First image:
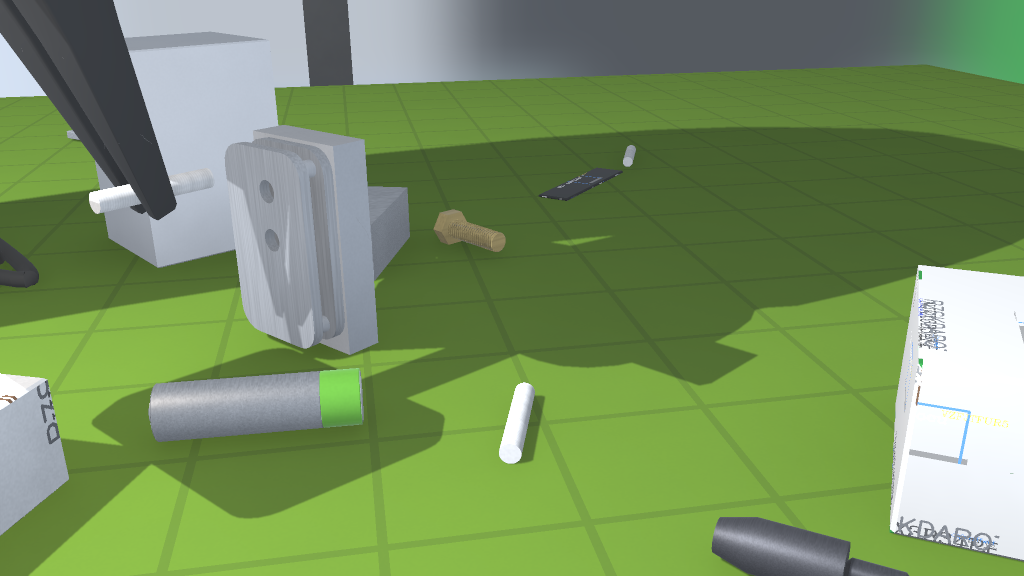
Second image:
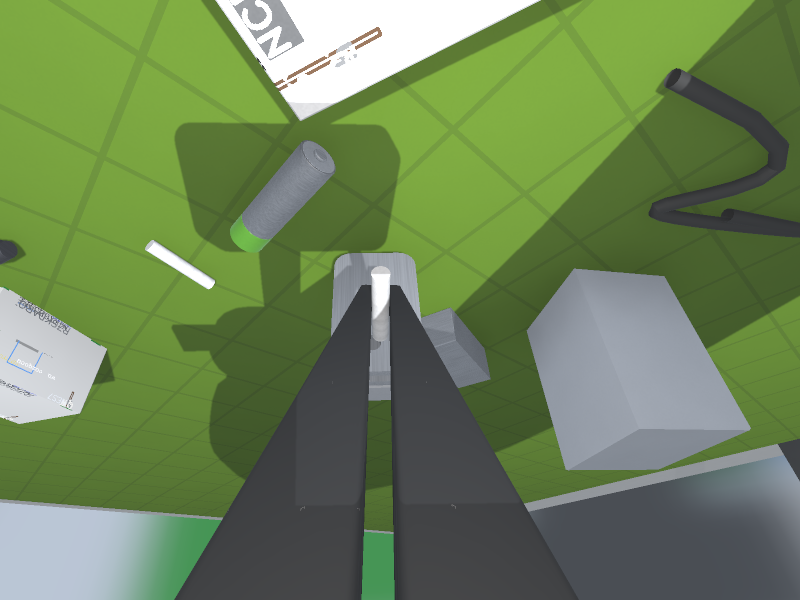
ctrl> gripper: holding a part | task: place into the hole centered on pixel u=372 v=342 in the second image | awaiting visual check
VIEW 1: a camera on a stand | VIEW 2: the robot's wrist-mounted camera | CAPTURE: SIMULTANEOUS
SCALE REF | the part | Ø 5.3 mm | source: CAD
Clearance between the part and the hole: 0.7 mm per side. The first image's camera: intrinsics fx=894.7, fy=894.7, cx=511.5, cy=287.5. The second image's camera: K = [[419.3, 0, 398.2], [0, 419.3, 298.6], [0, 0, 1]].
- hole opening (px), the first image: (266, 191)
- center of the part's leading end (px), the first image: (208, 177)
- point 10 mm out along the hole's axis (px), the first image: (236, 199)
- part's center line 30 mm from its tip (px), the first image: (99, 201)
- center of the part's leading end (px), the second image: (380, 334)
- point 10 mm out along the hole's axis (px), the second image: (371, 327)
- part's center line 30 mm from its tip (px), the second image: (380, 276)
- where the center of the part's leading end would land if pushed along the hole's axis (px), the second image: (380, 358)
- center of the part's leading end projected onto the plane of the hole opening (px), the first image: (258, 166)
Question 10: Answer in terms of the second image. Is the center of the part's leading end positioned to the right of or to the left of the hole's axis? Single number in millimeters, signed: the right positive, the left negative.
3
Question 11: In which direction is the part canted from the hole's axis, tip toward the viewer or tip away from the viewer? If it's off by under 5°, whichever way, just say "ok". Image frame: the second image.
ok
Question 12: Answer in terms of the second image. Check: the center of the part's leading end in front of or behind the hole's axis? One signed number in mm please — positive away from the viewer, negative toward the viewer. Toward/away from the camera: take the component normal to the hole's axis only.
-7
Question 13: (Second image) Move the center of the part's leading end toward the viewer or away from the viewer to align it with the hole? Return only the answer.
away
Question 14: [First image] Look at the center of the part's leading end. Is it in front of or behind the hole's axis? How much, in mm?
behind, 1 mm
